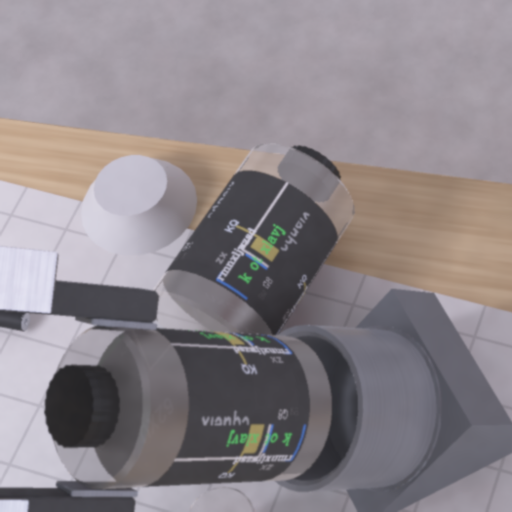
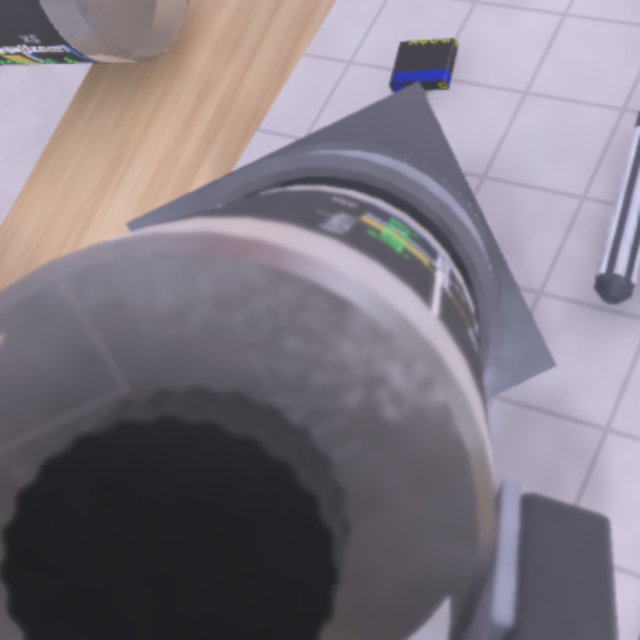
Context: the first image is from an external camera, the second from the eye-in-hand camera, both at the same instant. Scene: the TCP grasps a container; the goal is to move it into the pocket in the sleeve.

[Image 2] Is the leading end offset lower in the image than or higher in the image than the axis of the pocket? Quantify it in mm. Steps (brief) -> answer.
Leading end at (319, 345), pocket at (326, 333)
Gap along the axis ≈ 11.0 mm
Pushed straight in, it lands at (325, 334)
Its miss has a component of 1.9 px down in the image
Scale that way ≈ 4.64 px/mm
Offset = 1.9 / 4.64 = 0.4 mm
Final answer: 0.4 mm lower

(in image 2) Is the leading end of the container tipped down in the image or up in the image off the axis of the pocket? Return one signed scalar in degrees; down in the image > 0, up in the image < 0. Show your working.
Leading end at (319, 345)
50 mm back along its center line: (278, 408)
If it were straight, that would be at (280, 407)
The difference has a component of 0.9 px down in the image
At about 6.25 px/mm, that's 0.9 / 6.25 = 0.1 mm
Its rear end leans asin(0.1 / 50) = 0° that way
Final answer: 0
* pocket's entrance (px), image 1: (302, 407)
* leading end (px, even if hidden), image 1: (283, 407)
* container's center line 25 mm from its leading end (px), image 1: (241, 407)
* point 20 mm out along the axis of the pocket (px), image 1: (269, 407)
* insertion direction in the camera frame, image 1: [0.63, 0.08, 0.78]
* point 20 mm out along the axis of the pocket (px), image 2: (314, 352)
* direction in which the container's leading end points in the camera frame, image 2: [-0.10, -0.21, 0.97]
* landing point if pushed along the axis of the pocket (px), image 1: (301, 407)
